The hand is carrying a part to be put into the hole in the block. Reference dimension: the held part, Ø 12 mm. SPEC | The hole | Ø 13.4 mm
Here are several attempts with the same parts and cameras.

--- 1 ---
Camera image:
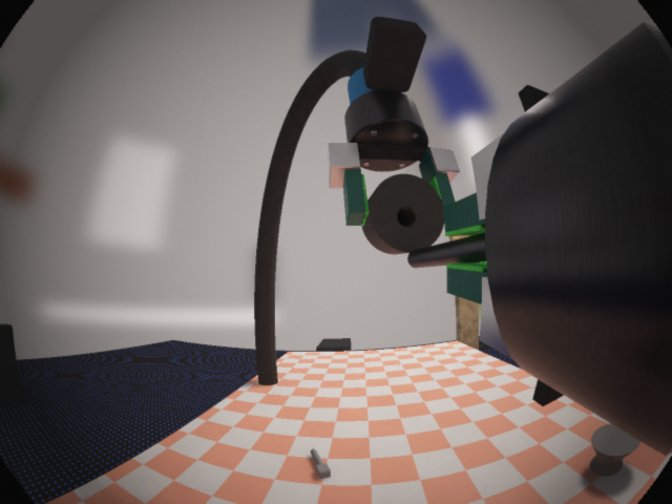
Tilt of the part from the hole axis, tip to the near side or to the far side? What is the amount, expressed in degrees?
6° to the near side
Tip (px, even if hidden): [415, 259]

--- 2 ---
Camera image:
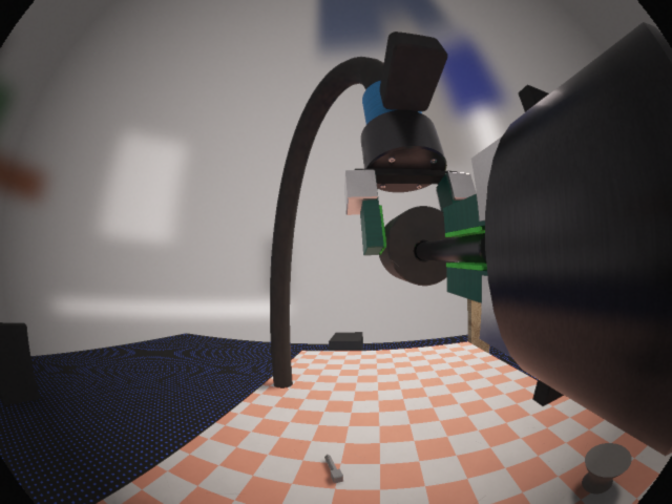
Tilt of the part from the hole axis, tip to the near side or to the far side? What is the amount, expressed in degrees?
0°
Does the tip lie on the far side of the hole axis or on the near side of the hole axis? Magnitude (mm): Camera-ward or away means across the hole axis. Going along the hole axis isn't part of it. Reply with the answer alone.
0.2 mm to the far side
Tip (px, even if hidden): [424, 251]

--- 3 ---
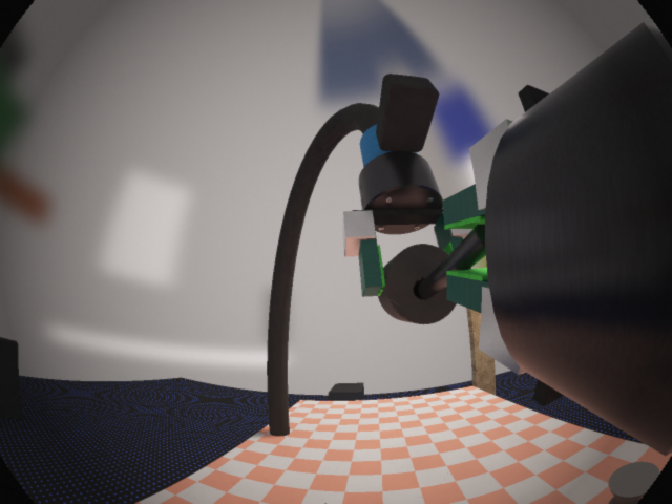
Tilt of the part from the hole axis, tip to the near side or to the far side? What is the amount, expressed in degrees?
2° to the near side
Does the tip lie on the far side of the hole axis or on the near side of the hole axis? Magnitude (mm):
1.4 mm to the far side
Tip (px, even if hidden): [426, 290]

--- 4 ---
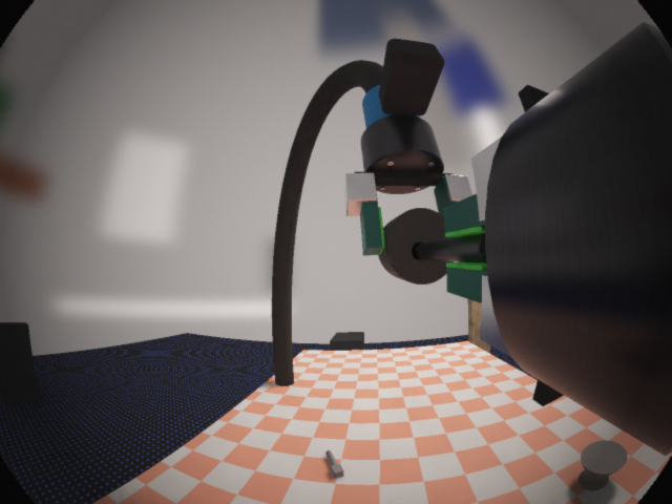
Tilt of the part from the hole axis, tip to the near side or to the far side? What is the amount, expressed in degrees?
0°
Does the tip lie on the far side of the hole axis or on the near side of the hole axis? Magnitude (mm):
0.0 mm
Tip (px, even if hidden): [424, 251]

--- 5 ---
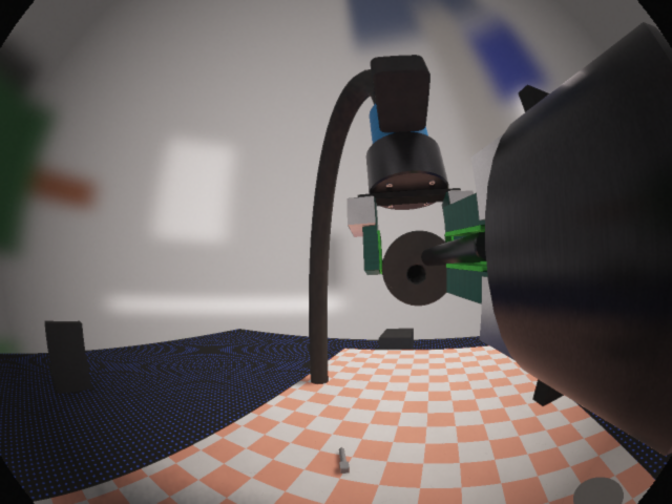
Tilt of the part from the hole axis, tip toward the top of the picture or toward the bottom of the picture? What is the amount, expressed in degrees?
5° down
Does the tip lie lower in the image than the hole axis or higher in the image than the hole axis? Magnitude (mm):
12.3 mm higher
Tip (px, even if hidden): [429, 257]

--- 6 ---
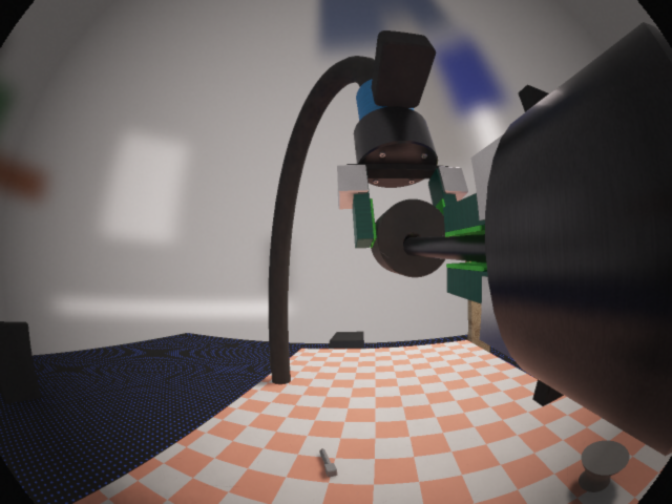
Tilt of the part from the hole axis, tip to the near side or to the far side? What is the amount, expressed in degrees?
11° to the near side
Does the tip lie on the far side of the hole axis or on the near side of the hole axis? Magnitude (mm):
4.0 mm to the near side
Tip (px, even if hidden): [411, 246]
